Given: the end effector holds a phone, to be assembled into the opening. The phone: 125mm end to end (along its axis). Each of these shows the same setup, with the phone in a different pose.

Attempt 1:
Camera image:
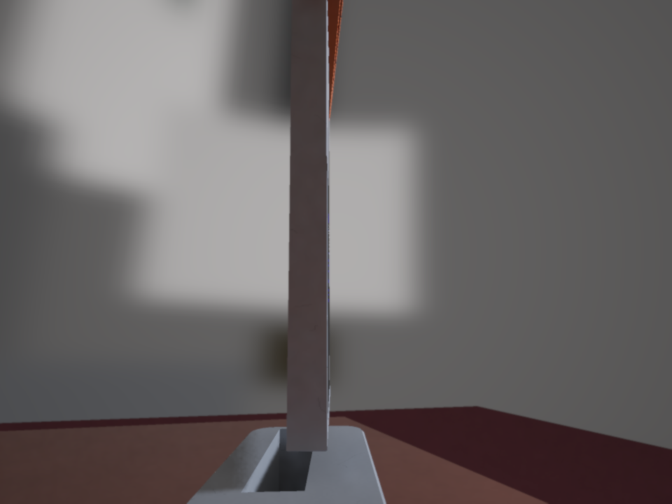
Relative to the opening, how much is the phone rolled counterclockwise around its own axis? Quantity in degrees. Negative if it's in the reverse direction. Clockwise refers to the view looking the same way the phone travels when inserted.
0
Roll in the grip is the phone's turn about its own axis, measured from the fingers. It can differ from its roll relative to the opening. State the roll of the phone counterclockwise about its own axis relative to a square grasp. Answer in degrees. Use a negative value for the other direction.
0
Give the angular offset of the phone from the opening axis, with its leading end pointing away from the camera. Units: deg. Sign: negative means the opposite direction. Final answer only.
4
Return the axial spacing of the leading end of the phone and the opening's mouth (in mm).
8 mm

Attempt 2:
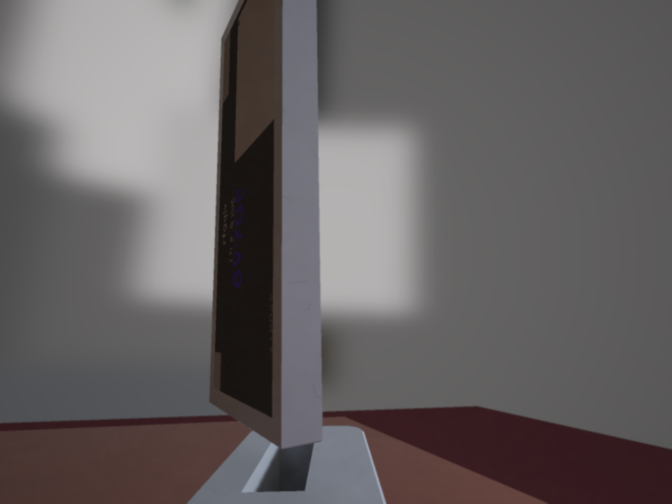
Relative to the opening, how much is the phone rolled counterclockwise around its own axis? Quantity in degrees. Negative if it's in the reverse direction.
32
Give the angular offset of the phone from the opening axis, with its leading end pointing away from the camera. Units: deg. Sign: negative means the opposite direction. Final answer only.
3
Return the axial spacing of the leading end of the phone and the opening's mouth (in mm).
11 mm

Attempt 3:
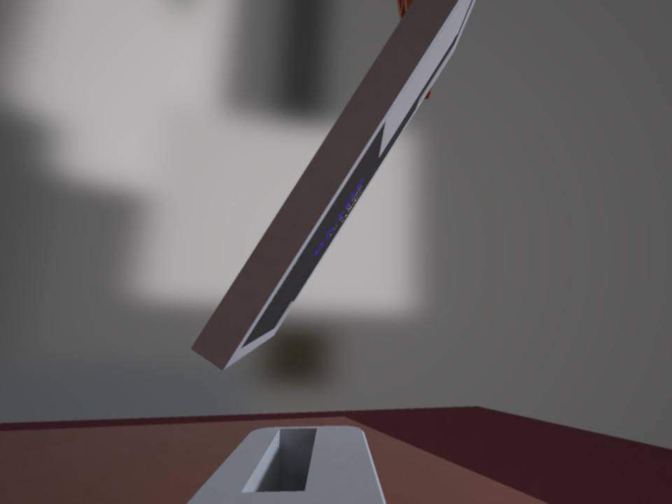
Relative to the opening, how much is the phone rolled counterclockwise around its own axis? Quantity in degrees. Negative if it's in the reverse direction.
-1
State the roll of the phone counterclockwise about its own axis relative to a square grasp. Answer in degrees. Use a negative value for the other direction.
3
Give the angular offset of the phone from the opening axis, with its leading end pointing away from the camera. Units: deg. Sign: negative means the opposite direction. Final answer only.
17
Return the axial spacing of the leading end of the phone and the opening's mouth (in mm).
30 mm

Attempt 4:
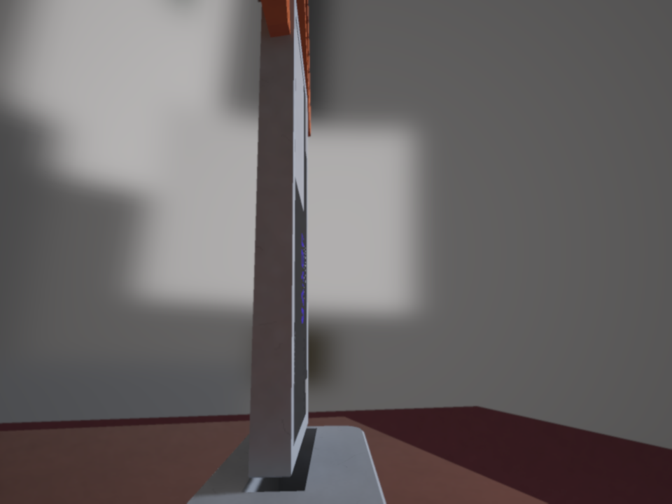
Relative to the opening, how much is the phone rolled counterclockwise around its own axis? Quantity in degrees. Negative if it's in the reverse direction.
0
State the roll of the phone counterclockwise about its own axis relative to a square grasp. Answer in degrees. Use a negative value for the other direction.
2
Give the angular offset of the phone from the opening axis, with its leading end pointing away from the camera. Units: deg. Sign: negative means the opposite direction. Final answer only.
0
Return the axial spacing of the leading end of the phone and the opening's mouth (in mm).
2 mm

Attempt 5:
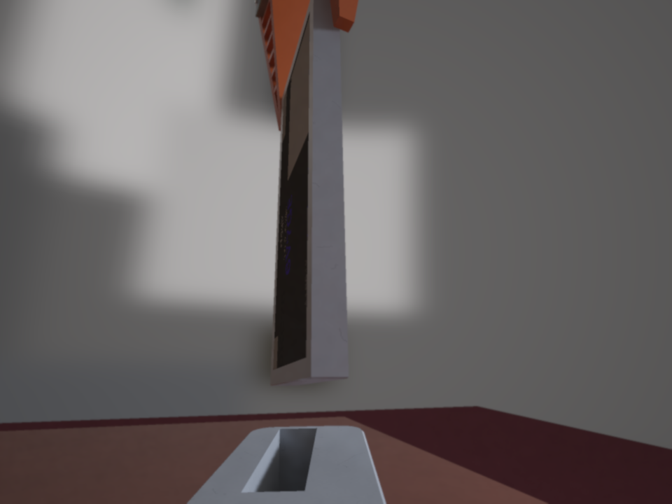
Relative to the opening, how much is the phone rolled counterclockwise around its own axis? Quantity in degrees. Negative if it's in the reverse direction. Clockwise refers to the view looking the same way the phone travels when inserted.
19
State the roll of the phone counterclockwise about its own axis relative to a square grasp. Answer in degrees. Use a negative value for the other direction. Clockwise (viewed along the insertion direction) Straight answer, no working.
-7
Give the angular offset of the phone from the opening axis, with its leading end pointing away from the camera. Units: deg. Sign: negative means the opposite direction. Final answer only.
-8
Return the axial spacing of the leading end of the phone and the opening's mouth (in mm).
18 mm

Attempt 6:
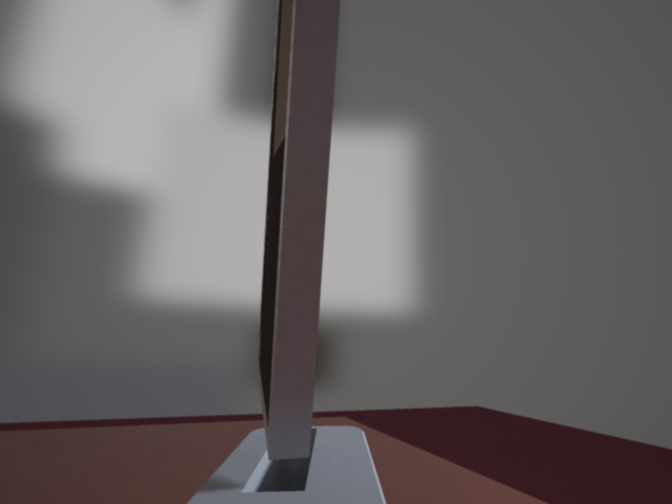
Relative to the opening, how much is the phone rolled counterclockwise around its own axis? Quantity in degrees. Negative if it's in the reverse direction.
14
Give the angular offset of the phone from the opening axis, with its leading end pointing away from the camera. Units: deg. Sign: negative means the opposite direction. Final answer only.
17
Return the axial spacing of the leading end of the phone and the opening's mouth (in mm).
13 mm

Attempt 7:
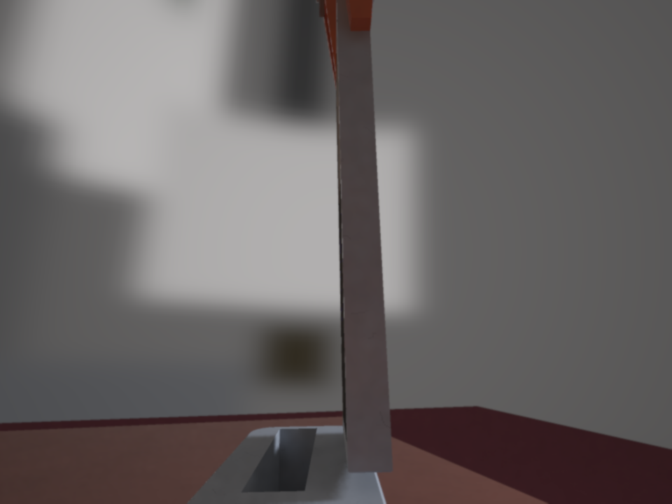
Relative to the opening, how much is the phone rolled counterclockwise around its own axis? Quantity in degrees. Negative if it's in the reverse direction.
0
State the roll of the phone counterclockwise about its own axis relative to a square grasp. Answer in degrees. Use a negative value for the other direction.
0
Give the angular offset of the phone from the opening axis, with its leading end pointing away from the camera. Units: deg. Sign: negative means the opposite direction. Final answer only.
-3
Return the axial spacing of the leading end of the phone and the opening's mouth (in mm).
3 mm
